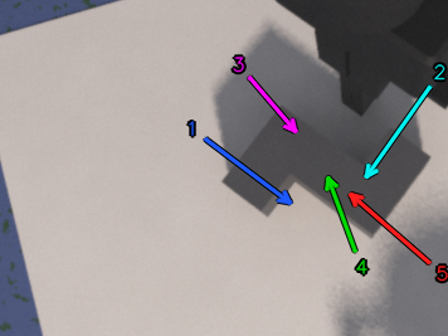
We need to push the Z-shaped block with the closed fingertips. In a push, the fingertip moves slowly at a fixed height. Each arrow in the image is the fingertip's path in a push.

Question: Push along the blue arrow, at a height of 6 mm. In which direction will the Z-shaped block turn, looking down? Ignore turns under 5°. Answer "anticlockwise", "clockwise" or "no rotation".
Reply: anticlockwise
